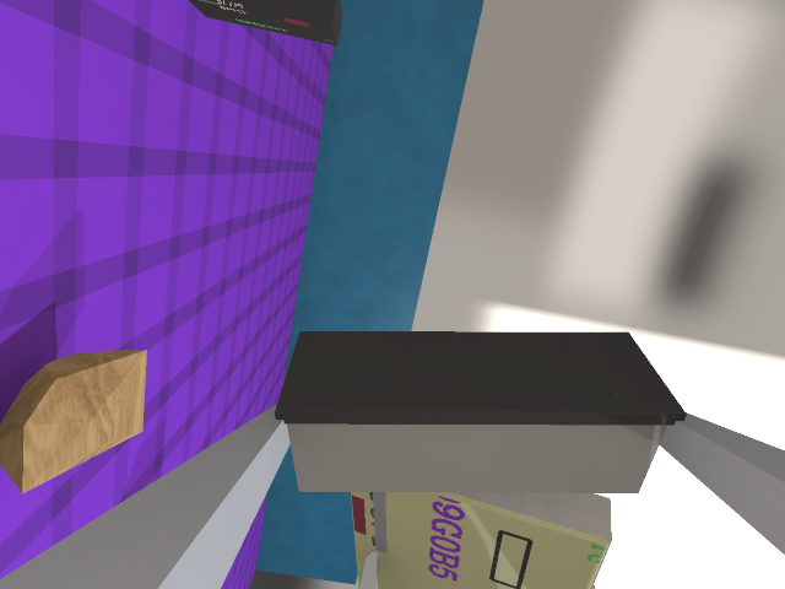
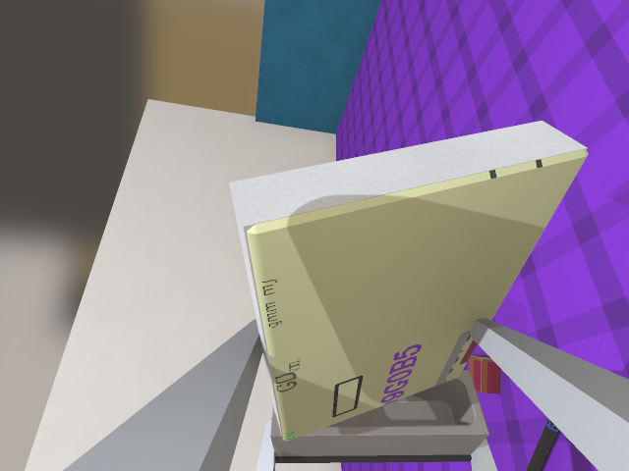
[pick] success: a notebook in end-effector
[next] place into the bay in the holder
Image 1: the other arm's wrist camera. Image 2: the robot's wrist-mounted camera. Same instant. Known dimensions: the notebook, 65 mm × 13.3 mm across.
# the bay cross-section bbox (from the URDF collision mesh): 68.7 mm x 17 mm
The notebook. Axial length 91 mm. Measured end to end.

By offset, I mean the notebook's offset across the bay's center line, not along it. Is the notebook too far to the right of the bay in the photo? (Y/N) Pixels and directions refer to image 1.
Y
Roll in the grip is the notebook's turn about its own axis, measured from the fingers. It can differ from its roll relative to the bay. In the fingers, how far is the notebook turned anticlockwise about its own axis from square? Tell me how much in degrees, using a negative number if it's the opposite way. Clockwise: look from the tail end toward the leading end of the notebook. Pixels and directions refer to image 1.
19
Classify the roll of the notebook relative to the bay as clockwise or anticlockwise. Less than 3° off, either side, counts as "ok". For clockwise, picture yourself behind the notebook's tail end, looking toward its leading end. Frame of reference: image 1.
anticlockwise
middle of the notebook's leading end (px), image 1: (473, 479)
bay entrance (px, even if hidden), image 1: (462, 451)
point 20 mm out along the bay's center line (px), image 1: (456, 502)
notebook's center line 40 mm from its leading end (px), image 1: (462, 565)
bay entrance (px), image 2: (376, 400)
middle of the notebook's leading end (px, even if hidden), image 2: (369, 390)
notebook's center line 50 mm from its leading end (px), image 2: (389, 304)
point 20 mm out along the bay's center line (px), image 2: (383, 375)
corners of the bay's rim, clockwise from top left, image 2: (283, 378), (463, 377), (477, 424), (280, 425)
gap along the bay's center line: 9.9 mm
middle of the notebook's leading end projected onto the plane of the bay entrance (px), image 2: (366, 401)
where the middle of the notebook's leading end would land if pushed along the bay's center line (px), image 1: (476, 452)
